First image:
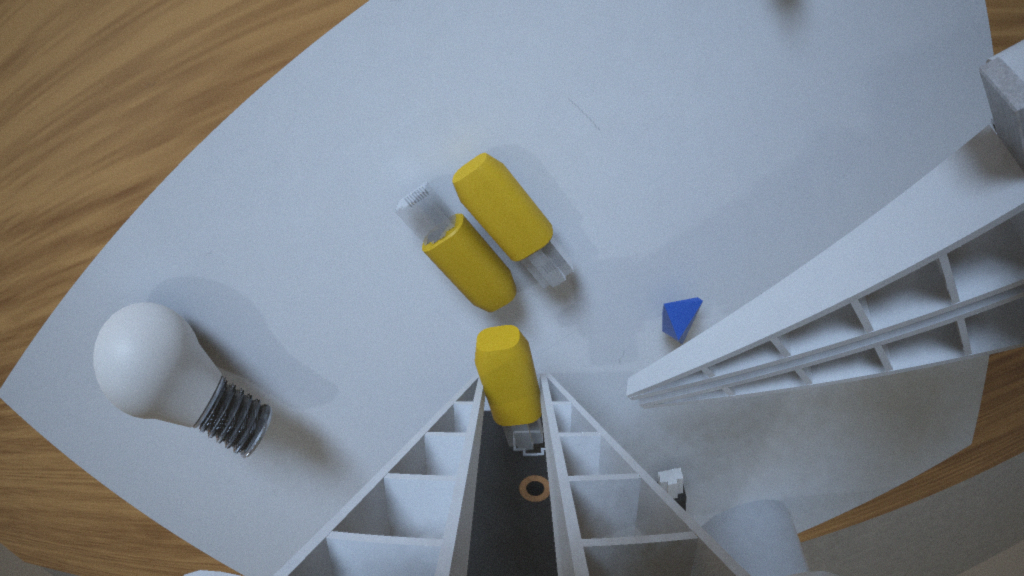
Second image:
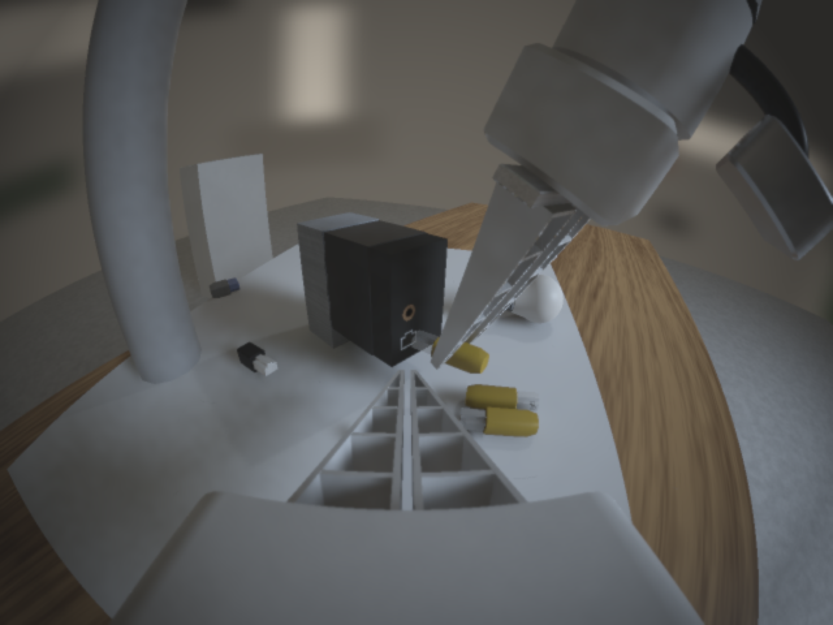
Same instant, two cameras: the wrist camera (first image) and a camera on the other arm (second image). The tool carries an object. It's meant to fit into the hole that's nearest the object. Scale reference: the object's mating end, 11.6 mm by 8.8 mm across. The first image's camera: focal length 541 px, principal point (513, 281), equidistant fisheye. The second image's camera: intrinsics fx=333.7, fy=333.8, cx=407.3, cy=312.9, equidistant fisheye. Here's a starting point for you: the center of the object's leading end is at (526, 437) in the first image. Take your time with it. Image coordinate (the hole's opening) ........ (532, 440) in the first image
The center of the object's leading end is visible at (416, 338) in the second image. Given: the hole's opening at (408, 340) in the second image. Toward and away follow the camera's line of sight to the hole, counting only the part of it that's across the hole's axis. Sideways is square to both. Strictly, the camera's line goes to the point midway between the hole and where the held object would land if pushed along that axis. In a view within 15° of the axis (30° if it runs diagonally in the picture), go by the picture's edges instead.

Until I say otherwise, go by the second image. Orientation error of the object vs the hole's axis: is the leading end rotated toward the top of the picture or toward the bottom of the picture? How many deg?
7.3° down
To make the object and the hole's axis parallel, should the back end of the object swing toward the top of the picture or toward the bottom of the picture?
Down
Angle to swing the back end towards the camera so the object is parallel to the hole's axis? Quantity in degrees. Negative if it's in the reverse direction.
7.9
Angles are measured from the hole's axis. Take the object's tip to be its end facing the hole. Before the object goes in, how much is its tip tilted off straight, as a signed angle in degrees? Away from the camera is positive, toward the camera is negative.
-7.9°
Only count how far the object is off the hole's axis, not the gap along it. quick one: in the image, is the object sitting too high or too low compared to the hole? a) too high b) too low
a
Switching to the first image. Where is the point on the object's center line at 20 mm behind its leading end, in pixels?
(515, 400)
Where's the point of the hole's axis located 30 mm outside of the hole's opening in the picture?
(535, 382)
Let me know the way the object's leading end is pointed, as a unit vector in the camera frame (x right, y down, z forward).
[0.19, 0.79, 0.58]
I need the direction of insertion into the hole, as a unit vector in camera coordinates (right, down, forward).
[0.00, 0.81, 0.58]
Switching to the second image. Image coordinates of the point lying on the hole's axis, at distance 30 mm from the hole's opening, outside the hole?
(444, 360)
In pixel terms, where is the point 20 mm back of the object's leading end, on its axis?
(444, 349)
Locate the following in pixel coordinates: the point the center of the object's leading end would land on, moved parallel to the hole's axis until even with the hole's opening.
(411, 335)
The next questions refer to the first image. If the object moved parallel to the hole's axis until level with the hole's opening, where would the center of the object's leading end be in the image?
(525, 446)
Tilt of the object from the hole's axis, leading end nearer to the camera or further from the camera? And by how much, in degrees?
0.9° further
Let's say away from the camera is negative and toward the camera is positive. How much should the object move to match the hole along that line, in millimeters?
-2.7 mm
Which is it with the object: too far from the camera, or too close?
Too close to the camera, 2.7 mm.
